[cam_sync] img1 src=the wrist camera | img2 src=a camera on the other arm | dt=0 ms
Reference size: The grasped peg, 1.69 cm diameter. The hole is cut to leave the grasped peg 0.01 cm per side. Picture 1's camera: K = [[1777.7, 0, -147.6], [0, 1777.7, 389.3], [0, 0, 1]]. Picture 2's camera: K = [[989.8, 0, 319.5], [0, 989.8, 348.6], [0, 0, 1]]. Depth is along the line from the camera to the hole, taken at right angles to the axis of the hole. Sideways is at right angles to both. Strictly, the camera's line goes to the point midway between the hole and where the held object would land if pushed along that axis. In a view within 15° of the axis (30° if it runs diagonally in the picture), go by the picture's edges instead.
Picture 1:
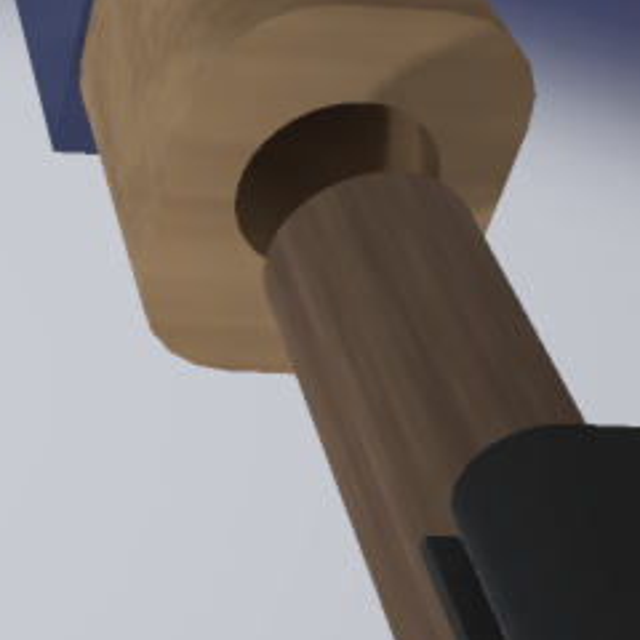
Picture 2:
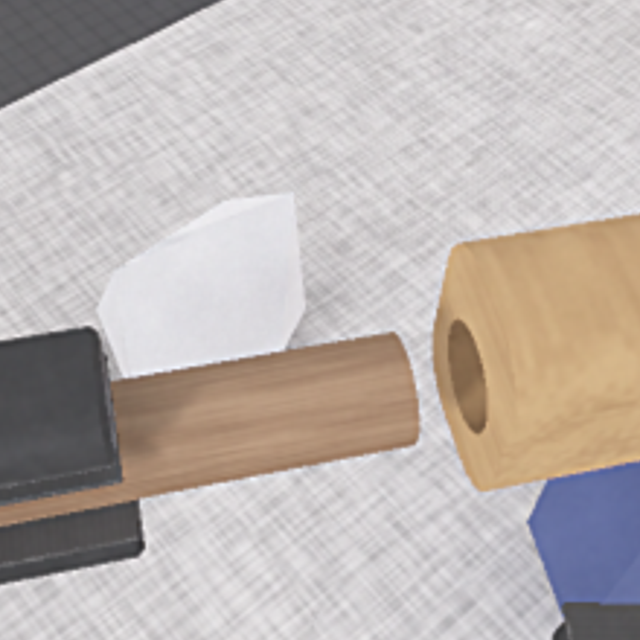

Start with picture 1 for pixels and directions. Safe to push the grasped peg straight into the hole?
Yes. It's lined up and straight, so slide it straight in.
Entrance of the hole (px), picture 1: (337,190)
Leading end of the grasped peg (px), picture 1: (369,260)
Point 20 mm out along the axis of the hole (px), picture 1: (406,340)
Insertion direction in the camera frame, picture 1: [-0.05, -0.65, 0.76]
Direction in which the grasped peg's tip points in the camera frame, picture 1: [-0.05, -0.65, 0.76]
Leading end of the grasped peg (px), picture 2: (402,388)
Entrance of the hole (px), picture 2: (466,376)
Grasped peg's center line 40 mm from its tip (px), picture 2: (125,439)
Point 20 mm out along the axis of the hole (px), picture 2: (334,401)
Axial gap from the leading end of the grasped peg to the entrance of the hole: 9.8 mm
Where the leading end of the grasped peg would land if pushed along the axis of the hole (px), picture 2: (466,376)
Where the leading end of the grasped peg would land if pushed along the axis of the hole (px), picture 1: (337,190)
